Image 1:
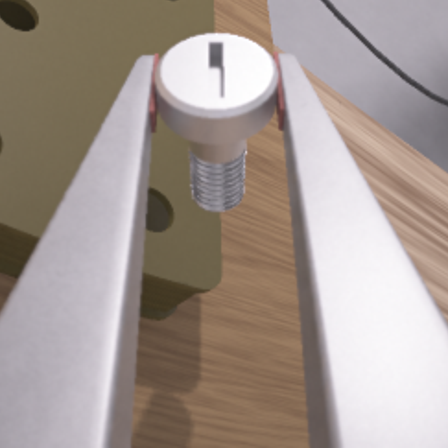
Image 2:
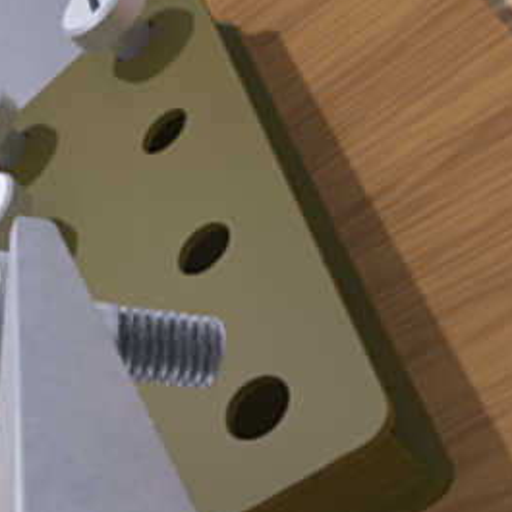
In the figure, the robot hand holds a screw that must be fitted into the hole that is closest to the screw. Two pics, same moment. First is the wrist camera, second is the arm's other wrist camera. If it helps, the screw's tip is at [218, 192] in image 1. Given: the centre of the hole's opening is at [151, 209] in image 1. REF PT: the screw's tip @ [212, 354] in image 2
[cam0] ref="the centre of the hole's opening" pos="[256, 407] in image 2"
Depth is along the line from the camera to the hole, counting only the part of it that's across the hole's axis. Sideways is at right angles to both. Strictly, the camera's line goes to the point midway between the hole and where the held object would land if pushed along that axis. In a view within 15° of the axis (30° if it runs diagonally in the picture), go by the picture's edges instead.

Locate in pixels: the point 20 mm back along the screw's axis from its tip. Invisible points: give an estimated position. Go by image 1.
[217, 134]
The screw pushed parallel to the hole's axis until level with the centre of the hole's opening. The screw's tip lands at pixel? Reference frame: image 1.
[166, 234]
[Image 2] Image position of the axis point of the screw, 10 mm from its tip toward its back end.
[152, 346]
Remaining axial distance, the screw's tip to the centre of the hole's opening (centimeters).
2.22 cm
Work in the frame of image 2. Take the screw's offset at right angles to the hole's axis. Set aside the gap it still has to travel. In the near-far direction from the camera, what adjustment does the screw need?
Move it farther from the camera.
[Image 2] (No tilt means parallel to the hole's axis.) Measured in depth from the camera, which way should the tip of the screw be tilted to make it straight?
Away from the camera
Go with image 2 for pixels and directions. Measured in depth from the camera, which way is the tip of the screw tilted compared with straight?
Toward the camera
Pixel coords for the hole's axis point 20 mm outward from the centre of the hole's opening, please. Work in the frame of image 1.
[194, 170]
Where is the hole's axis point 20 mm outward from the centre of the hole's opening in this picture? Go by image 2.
[189, 351]
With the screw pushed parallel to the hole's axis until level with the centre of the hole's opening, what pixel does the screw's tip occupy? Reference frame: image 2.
[288, 418]
